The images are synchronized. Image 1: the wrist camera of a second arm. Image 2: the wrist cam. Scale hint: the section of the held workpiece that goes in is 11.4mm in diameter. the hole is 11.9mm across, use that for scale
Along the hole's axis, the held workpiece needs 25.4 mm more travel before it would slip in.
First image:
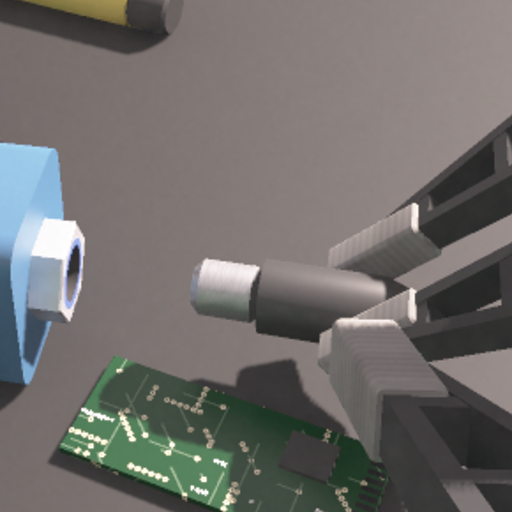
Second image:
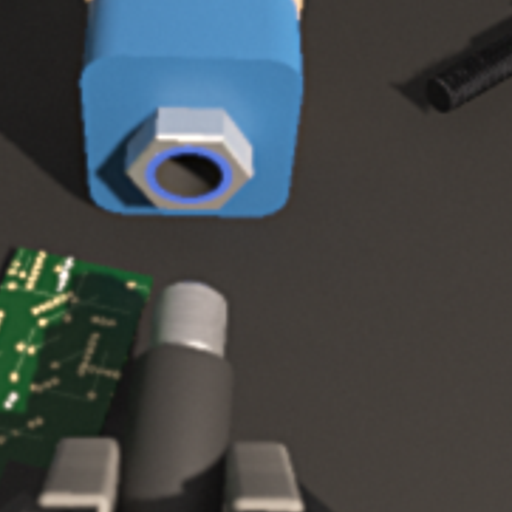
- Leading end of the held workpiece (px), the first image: [194, 285]
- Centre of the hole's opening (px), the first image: [73, 273]
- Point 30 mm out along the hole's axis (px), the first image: [216, 291]
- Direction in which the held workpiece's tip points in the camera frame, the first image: [-0.96, -0.11, 0.28]
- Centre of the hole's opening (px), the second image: [189, 175]
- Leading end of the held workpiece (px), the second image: [191, 297]
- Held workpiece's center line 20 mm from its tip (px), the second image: [179, 407]
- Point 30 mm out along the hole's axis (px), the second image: [185, 322]
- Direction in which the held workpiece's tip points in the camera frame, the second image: [0.08, -0.77, 0.64]
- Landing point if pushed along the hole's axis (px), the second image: [194, 175]
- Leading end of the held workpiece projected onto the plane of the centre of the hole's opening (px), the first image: [73, 269]
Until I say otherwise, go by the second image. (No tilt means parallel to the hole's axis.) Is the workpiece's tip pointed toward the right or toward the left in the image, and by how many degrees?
Toward the right, 4°
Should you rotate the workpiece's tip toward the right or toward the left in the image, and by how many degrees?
Toward the left, 4°
